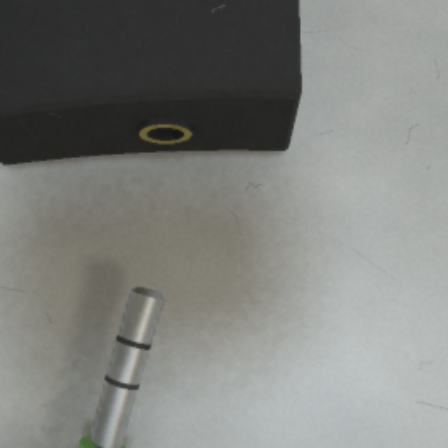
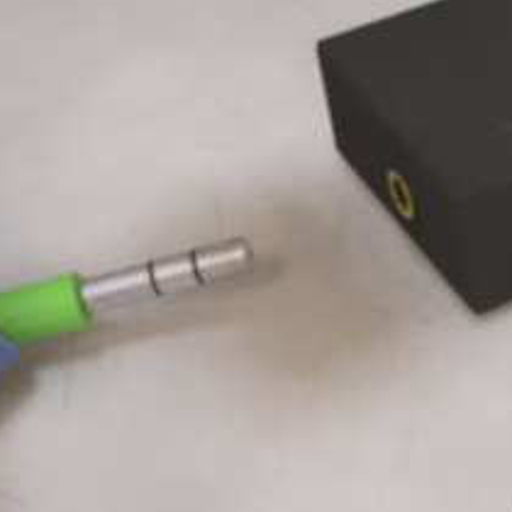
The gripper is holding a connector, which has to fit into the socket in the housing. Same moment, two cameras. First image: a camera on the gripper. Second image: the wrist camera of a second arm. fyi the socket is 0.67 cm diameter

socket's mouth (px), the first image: (165, 134)
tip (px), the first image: (149, 289)
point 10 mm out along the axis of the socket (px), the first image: (163, 186)
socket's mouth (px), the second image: (400, 194)
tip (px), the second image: (251, 252)
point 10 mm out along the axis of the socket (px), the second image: (350, 214)
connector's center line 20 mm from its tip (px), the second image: (139, 282)
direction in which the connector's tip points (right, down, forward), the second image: [0.96, -0.26, 0.08]
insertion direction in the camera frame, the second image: [0.85, -0.37, 0.37]
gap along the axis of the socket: 2.83 cm
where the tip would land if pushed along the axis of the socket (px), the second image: (396, 194)
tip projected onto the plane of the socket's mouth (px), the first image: (154, 137)

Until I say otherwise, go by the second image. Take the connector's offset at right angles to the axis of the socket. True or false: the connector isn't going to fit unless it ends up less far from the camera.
True

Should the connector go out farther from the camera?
No

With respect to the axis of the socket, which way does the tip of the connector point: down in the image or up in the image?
down

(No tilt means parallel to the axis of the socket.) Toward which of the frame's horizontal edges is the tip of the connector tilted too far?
Toward the bottom edge

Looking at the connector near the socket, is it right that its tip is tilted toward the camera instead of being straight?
Yes

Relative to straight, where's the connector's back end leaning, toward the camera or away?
It's leaning away from the camera.

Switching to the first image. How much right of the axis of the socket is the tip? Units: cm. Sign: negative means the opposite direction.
-0.20

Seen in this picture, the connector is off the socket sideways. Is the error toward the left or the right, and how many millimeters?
Toward the left, 2.0 mm
